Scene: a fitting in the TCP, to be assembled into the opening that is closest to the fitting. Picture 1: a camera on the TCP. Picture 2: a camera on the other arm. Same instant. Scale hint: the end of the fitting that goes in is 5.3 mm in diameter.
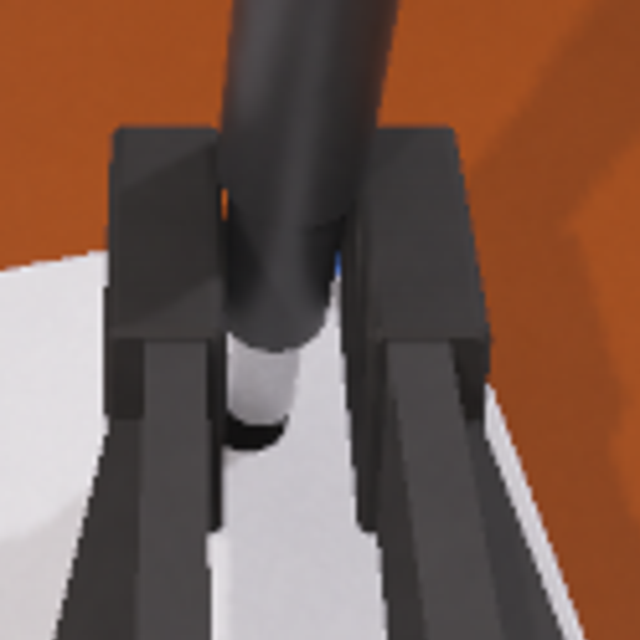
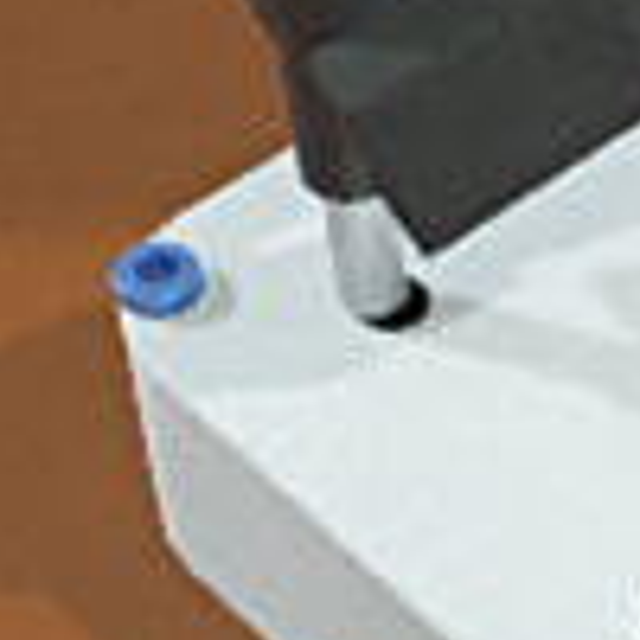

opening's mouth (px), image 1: [247, 416]
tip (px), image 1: [259, 396]
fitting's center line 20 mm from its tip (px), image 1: [280, 246]
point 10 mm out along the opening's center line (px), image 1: [250, 346]
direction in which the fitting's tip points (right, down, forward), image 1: [-0.03, 0.66, 0.75]
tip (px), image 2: [371, 293]
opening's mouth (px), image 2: [392, 302]
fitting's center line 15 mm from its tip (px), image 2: [348, 143]
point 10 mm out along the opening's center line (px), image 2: [381, 208]
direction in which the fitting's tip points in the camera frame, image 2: [0.01, 0.66, 0.75]
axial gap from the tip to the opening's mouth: 0.09 cm
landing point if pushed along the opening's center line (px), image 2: [373, 301]
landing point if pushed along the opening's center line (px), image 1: [258, 402]
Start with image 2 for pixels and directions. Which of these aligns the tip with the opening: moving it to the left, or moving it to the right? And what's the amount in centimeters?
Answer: 0.15 cm right
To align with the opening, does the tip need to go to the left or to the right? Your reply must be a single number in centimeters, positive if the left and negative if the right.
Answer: -0.15
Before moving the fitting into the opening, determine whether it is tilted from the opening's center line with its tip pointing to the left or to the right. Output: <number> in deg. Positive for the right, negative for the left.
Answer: 1.1
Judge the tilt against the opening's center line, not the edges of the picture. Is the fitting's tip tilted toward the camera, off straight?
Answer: Yes.
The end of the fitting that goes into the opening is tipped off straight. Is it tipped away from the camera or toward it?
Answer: toward
